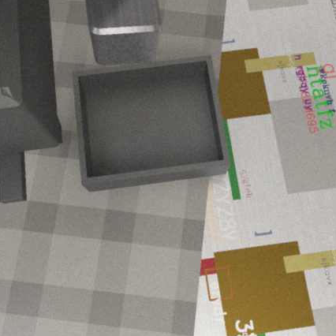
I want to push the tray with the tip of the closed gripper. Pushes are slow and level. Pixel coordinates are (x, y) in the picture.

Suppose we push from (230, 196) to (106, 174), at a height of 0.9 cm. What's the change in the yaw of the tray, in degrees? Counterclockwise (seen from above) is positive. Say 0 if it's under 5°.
-12
